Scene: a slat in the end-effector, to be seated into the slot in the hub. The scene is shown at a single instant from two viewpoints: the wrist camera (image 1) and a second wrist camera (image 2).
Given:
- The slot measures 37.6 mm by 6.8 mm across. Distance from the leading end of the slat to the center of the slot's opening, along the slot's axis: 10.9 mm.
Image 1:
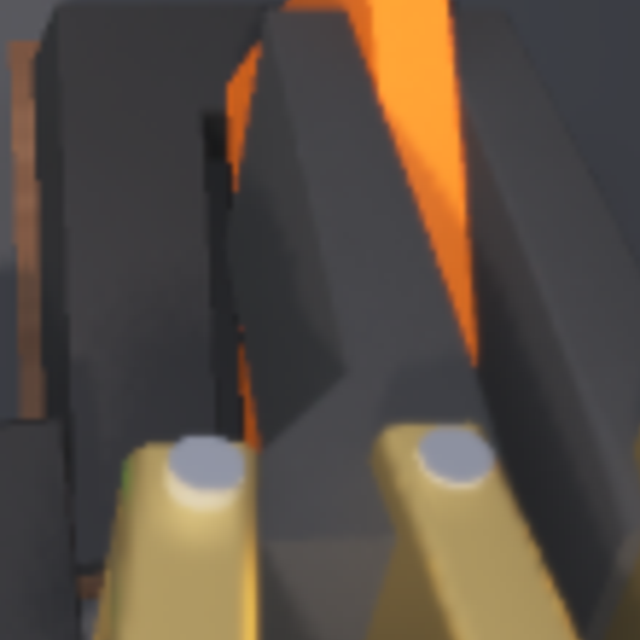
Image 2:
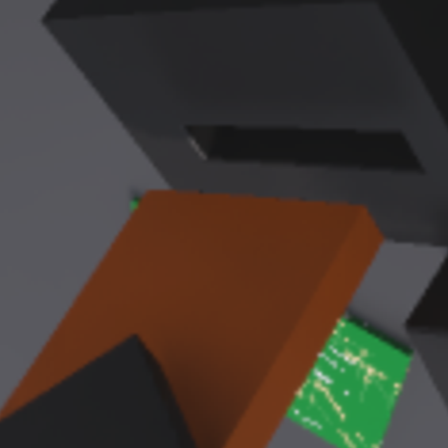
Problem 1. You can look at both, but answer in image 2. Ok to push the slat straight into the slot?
Yes. It's lined up and straight, so guide it straight in.
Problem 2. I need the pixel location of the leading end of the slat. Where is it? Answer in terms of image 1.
[267, 273]
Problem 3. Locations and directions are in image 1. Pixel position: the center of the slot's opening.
[246, 293]
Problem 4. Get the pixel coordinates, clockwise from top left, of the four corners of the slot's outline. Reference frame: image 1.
[204, 112], [269, 111], [288, 480], [221, 482]
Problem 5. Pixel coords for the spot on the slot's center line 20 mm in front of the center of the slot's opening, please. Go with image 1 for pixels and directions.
[292, 253]
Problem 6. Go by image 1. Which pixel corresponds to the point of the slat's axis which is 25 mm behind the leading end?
[331, 216]
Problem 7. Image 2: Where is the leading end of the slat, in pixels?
[260, 210]
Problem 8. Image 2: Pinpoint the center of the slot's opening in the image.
[296, 147]
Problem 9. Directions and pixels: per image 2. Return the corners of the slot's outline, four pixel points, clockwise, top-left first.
[181, 126], [401, 133], [423, 171], [205, 159]
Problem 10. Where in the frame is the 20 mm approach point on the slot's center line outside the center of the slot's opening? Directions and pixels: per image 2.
[226, 263]
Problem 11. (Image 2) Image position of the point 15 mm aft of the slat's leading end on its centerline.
[205, 301]
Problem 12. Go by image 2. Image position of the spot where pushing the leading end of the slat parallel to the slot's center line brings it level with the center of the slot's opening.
[297, 148]
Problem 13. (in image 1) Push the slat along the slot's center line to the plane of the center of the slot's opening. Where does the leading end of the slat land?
[244, 294]
